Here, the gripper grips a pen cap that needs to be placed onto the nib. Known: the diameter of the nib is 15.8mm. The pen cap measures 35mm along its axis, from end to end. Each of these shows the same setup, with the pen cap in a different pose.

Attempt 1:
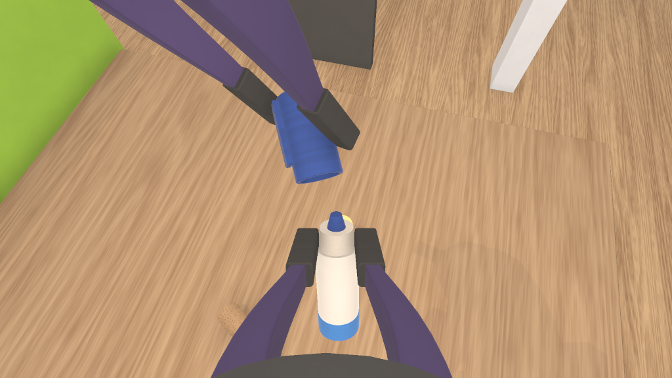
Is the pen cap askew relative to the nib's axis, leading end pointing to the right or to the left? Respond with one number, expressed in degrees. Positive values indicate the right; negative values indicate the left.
12
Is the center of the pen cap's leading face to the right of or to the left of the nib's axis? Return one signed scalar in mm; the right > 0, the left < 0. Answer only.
-6
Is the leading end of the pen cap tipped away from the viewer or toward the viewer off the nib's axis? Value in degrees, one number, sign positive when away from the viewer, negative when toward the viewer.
-30
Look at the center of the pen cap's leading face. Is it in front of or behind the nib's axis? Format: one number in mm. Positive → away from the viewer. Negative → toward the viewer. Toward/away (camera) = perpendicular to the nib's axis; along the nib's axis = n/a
4
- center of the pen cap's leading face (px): [319, 177]
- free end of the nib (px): [336, 214]
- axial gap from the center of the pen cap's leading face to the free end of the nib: 15 mm

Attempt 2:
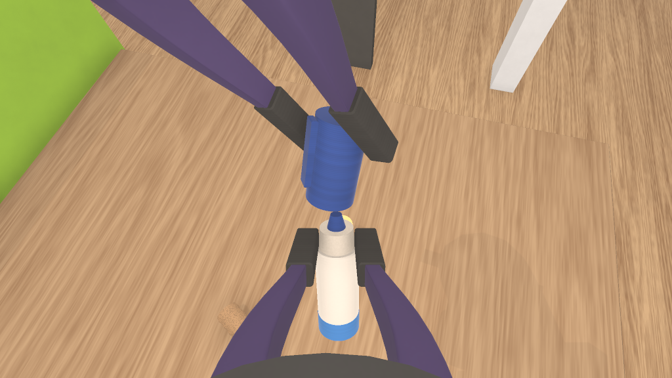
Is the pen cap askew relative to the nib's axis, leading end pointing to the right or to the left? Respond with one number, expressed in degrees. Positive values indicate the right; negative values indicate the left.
-9
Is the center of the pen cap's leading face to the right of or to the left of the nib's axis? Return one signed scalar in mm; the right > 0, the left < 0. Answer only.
-2
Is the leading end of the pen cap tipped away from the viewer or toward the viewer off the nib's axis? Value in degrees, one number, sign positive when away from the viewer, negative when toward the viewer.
7
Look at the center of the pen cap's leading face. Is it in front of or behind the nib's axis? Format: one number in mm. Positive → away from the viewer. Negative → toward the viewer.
1
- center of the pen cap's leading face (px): [329, 197]
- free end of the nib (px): [336, 214]
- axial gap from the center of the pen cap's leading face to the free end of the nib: 7 mm

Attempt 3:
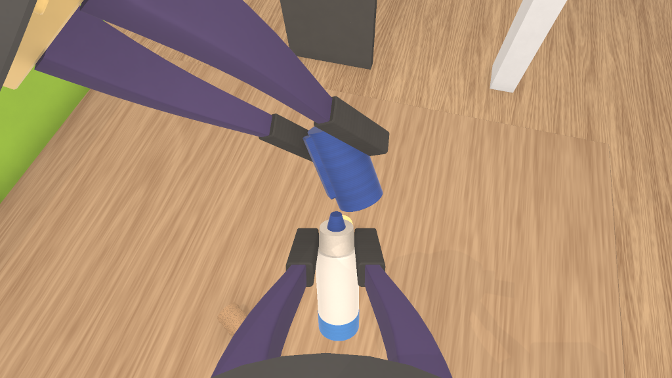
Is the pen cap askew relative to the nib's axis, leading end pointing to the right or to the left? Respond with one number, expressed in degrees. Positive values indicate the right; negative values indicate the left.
20
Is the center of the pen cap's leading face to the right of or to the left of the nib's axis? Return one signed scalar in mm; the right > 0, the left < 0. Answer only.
10
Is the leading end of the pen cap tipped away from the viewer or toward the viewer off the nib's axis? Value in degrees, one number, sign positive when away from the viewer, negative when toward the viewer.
-2
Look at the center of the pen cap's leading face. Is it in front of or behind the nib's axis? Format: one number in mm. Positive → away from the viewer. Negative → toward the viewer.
6
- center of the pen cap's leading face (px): [360, 199]
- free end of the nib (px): [336, 214]
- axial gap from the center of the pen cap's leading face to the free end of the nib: 3 mm

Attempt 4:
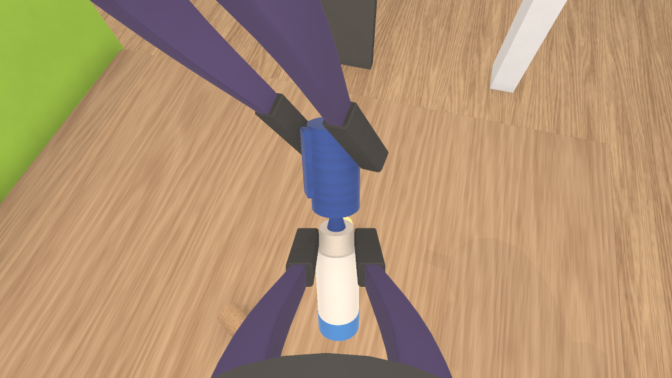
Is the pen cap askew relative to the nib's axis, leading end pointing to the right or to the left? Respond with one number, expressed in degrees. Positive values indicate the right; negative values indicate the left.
0
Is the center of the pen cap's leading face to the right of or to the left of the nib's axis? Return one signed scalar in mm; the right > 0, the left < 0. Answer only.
0
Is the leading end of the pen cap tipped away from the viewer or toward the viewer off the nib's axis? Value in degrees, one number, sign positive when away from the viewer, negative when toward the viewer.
0
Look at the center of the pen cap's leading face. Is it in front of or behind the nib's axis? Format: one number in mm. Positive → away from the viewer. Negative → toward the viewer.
0
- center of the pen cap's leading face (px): [335, 206]
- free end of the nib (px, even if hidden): [336, 214]
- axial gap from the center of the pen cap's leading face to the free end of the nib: 3 mm
